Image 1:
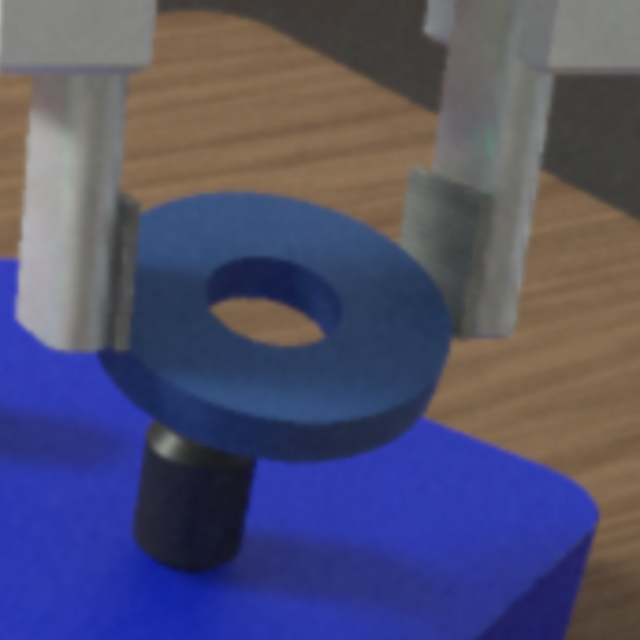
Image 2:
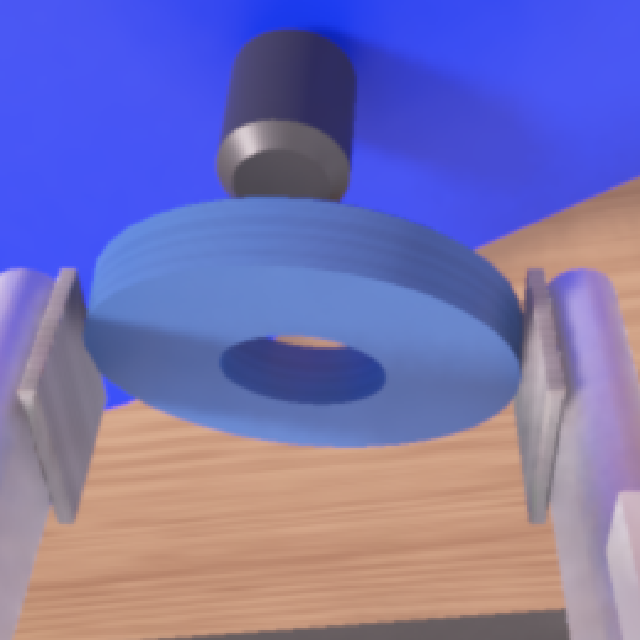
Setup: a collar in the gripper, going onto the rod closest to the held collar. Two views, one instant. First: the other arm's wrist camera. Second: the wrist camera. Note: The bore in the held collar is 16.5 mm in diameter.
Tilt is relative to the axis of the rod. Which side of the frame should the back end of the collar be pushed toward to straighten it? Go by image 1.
Left
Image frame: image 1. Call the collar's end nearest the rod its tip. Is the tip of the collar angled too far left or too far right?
Too far left
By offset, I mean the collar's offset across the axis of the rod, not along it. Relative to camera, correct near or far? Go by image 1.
Far
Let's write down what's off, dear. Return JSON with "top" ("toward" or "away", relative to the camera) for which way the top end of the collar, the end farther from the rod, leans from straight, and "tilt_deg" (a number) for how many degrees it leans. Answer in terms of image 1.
{"top": "toward", "tilt_deg": 12.6}
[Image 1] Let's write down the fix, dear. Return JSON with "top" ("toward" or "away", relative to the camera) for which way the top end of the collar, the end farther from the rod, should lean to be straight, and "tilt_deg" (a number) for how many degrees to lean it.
{"top": "away", "tilt_deg": 12.6}
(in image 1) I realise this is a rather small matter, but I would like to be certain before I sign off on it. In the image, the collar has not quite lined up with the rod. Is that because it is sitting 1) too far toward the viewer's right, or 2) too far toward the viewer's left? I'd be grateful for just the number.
1
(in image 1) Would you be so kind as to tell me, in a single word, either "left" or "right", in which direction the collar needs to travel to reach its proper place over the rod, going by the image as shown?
left
